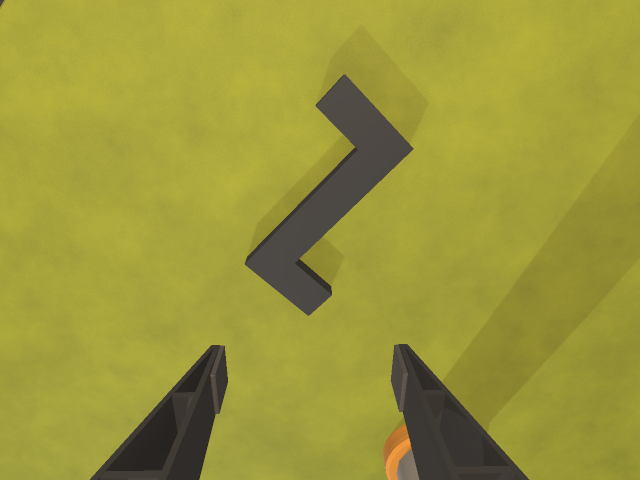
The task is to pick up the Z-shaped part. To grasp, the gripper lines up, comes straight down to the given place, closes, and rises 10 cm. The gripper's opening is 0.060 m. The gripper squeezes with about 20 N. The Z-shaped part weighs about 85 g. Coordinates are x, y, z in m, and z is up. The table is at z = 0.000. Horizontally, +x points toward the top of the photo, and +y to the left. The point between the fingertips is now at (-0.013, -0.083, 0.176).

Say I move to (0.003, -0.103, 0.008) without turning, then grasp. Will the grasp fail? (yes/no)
no

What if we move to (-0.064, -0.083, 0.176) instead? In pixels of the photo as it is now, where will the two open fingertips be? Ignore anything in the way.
(237, 463) and (383, 461)

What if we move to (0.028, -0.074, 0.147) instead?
(210, 228) and (364, 228)

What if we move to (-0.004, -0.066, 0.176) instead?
(176, 343) and (347, 342)

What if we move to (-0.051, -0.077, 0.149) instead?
(232, 390) and (362, 389)

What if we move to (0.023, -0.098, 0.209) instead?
(250, 335) and (489, 333)

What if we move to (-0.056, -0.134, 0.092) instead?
(347, 327) and (446, 326)

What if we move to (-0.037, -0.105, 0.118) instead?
(295, 326) and (409, 325)
